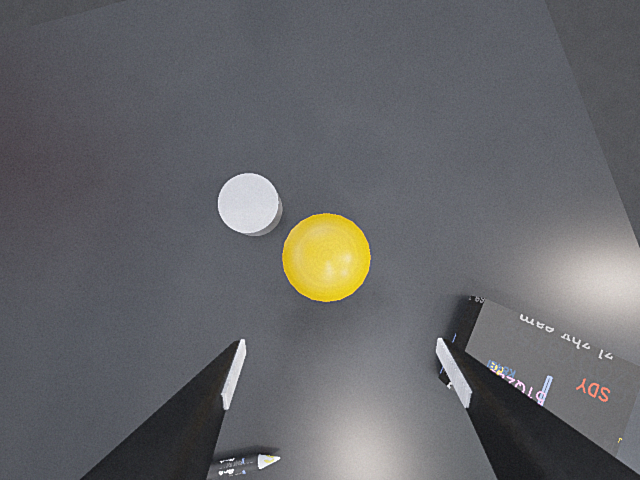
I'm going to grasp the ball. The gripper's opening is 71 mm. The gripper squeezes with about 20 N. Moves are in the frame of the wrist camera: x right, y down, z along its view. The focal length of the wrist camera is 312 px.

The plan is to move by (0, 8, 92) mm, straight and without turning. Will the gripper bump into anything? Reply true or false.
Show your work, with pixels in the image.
Path of the gripper's tip: (341, 345) to (331, 309)
Height above the table: 124 mm to 31 mm
Nothing is in the way.
Answer: false

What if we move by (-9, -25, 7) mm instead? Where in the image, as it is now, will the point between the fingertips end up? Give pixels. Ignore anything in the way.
(317, 276)

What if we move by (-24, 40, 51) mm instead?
(290, 388)

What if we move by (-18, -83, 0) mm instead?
(291, 122)

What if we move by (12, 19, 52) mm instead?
(357, 347)

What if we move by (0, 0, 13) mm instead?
(338, 334)

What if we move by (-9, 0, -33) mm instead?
(315, 386)

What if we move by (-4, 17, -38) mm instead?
(334, 465)

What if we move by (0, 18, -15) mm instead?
(344, 415)
